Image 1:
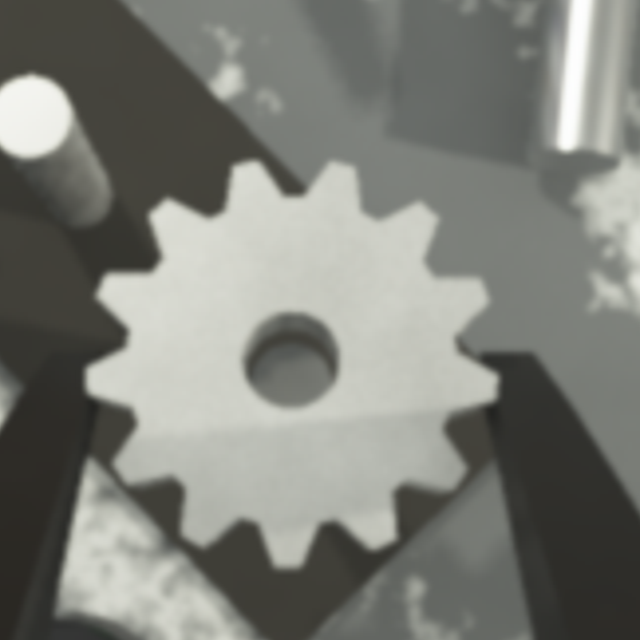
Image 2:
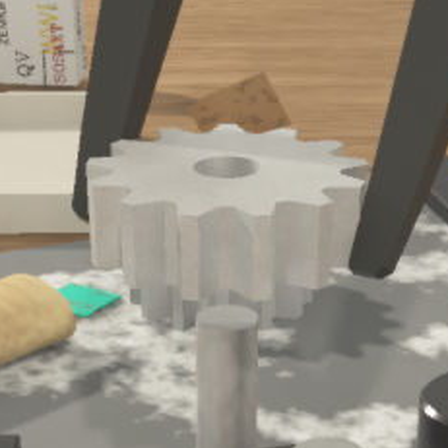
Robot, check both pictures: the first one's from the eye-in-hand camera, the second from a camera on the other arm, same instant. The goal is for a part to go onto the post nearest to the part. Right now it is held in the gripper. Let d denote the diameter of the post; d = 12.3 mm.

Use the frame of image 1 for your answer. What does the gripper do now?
It's lined up and straight, so slide it straight on.
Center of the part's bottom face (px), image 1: (291, 374)
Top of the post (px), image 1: (291, 385)
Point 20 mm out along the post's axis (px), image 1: (291, 369)
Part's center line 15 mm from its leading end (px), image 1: (291, 360)
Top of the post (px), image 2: (226, 317)
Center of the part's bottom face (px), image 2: (227, 246)
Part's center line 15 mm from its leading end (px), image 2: (227, 170)
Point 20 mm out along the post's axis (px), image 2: (226, 219)
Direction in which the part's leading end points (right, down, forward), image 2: [0.00, 0.86, 0.52]
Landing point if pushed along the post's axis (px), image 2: (227, 317)
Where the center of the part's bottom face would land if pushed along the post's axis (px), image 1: (291, 385)
